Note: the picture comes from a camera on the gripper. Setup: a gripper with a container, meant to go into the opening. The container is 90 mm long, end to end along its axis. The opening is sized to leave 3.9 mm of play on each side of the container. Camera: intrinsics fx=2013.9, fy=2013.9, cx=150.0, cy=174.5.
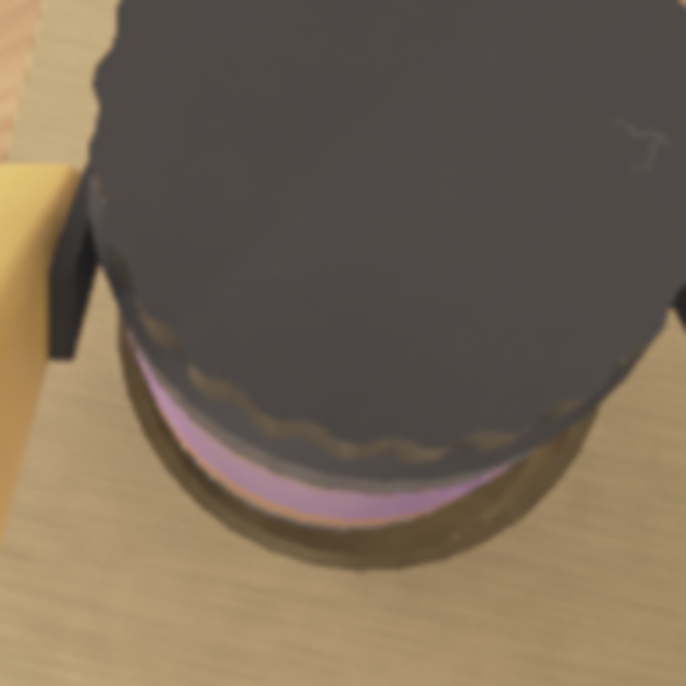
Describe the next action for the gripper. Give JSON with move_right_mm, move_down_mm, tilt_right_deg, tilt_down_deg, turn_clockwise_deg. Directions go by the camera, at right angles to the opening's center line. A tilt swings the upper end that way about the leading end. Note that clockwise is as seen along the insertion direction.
{"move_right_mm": 2.3, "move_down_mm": -1.5, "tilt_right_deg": 0, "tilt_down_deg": 0, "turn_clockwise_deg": 0}
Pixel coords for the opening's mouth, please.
[363, 319]
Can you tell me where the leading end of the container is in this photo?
[342, 329]
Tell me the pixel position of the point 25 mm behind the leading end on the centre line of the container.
[354, 292]
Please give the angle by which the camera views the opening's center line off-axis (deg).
9
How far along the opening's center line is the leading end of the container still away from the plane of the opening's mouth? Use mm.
Can't tell exactly when looking along the axis: about 0 to 7 mm. A look from the side would help.
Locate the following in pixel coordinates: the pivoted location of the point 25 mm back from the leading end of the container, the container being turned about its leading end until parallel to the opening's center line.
[354, 292]
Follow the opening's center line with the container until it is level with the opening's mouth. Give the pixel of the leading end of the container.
[341, 333]
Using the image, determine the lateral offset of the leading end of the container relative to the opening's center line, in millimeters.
2.8
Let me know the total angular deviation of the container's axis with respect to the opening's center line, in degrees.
0
